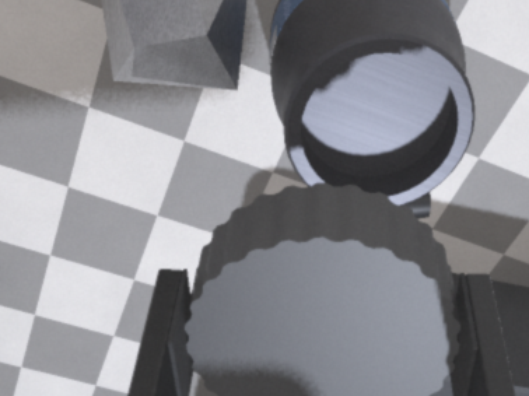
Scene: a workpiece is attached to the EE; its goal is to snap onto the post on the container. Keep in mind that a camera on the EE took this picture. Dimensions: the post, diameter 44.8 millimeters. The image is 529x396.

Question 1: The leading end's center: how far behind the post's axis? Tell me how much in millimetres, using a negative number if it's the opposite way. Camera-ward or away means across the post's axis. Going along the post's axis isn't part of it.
7.1
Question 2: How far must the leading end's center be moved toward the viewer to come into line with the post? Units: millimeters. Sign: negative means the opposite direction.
7.1
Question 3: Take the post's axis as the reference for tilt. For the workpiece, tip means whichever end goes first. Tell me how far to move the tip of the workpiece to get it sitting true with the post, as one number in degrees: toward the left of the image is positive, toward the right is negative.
4°
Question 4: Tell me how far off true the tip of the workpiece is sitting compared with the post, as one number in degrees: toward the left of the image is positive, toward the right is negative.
-4°
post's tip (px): (379, 131)
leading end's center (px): (322, 292)
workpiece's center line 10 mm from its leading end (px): (322, 326)
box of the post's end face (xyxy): [287, 38, 471, 208]
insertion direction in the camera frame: [-0.04, -0.71, 0.70]
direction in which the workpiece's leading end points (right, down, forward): [0.04, -0.72, 0.69]
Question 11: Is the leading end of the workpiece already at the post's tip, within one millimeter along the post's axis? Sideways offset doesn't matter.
no
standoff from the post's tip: 45.5 mm
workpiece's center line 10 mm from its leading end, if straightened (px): (326, 325)
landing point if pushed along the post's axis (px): (311, 170)
